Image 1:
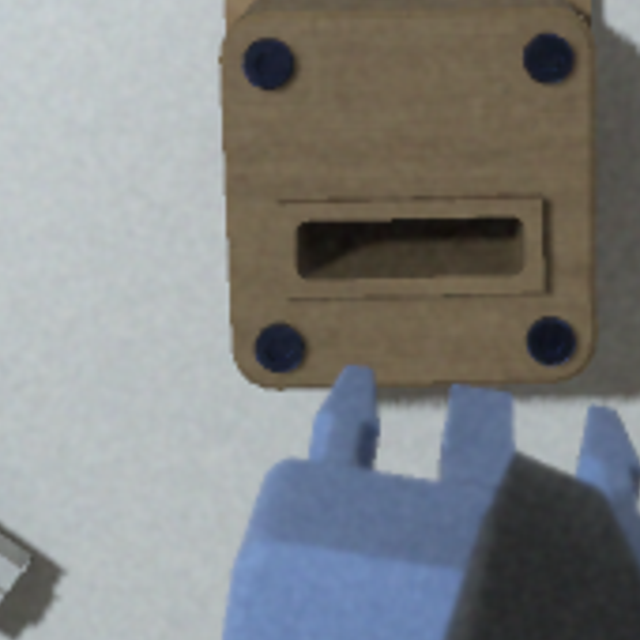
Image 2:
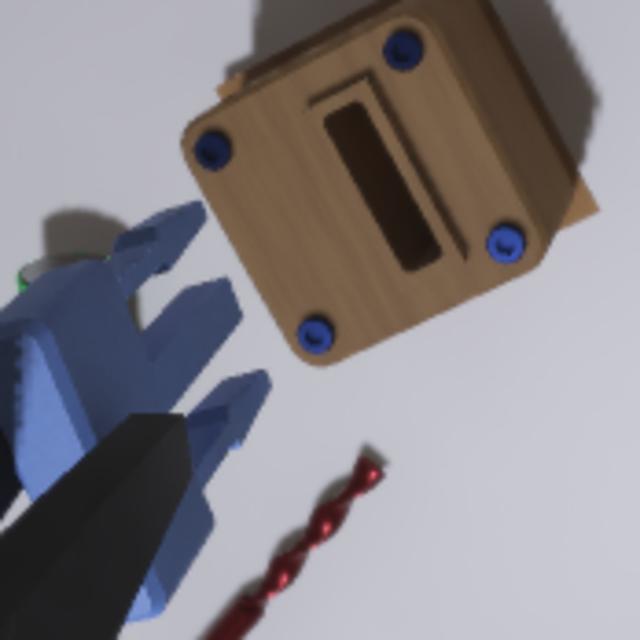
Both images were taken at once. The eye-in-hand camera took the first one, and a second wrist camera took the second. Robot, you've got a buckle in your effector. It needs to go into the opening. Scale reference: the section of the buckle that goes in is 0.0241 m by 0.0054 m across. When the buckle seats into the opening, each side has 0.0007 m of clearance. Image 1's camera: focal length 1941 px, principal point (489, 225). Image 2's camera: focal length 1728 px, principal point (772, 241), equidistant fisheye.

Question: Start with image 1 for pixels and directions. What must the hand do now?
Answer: Swing the buckle's rear end 2° right, pivoting on its leading end. Twist it 11° counterclockwise, as seen from its rear end. Move the buckle 0.005 m left. Then slide it straight in.

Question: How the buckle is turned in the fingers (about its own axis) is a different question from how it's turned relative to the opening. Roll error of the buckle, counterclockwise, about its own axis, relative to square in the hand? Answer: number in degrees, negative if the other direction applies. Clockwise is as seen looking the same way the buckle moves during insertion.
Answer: +15
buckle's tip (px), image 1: (476, 419)
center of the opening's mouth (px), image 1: (410, 248)
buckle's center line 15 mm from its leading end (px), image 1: (475, 483)
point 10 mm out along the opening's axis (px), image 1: (410, 268)
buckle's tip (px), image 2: (214, 301)
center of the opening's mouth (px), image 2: (382, 187)
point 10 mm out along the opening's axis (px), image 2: (365, 206)
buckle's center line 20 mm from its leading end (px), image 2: (152, 374)
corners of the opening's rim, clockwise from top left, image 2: (319, 118), (360, 97), (446, 256), (405, 276)
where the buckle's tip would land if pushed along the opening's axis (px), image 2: (363, 156)
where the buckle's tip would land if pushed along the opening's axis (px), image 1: (457, 244)
